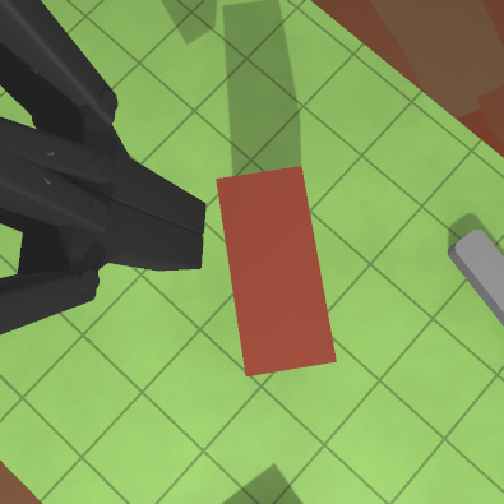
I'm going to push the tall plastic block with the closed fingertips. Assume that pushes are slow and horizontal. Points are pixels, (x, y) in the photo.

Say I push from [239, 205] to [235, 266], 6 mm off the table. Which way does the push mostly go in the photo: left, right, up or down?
down

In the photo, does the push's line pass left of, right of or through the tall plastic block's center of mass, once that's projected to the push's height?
Left of it

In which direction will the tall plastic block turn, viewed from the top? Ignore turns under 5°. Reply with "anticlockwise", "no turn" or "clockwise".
anticlockwise
